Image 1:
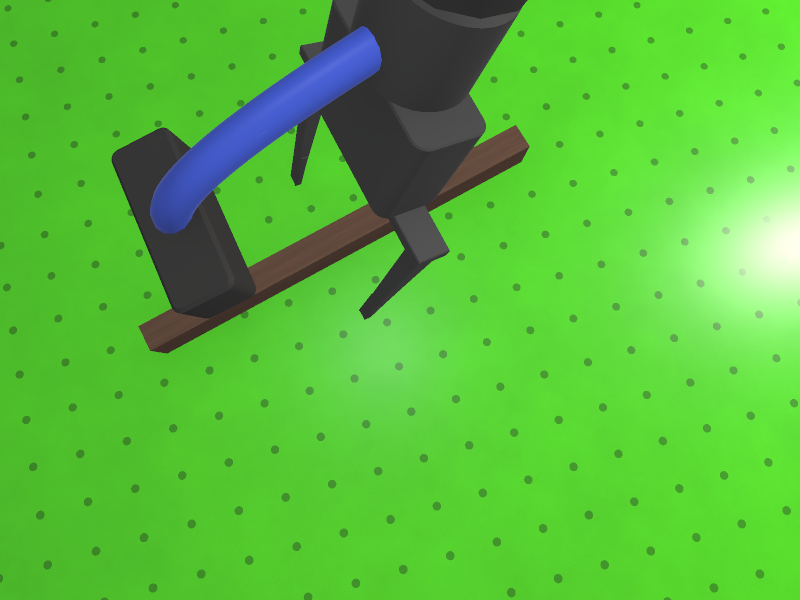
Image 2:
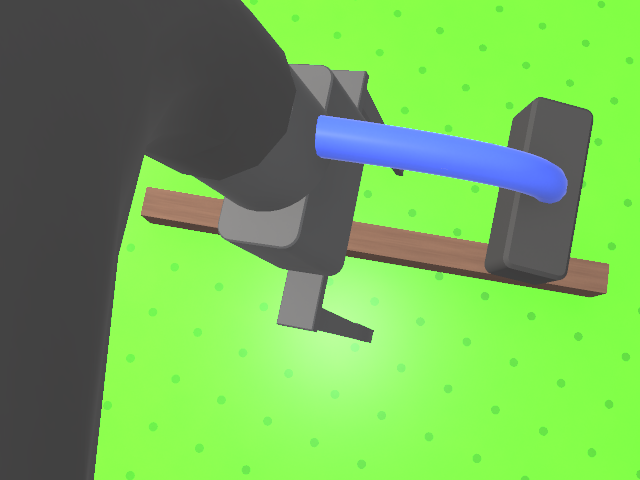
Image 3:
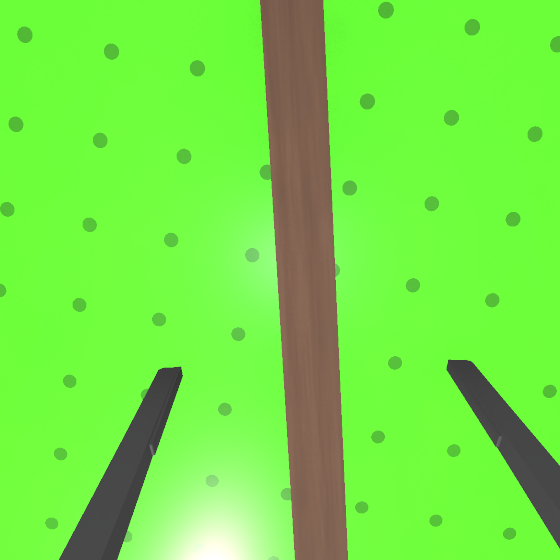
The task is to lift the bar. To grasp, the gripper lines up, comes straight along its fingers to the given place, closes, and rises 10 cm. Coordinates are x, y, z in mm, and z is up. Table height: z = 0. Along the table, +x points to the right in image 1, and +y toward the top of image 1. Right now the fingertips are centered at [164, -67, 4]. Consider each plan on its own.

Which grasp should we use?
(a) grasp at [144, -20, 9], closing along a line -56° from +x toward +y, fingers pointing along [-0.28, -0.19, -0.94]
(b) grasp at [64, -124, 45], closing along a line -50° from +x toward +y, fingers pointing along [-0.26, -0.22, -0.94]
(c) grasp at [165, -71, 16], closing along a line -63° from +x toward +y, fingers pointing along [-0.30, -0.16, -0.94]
(c)

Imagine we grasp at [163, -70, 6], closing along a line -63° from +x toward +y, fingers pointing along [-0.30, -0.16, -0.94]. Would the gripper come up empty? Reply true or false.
false

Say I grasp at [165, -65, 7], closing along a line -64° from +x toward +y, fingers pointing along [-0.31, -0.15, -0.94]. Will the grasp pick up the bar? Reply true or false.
true

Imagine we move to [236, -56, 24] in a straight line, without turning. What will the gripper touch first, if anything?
Nothing

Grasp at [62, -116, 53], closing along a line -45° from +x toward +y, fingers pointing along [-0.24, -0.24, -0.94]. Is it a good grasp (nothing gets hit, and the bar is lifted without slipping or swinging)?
No.

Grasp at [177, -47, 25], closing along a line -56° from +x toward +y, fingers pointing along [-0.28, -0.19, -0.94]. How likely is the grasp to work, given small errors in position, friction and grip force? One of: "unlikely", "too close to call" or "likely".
too close to call

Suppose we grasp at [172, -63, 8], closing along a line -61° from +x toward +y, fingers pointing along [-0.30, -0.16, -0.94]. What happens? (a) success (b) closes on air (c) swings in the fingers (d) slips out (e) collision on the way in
a

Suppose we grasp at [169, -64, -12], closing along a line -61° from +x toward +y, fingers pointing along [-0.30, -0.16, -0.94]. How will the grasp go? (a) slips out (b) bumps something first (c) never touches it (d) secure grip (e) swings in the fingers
b

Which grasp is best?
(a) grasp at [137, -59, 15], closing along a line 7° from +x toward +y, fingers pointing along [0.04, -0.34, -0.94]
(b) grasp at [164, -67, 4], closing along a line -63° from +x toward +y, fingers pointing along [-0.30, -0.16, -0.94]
(b)
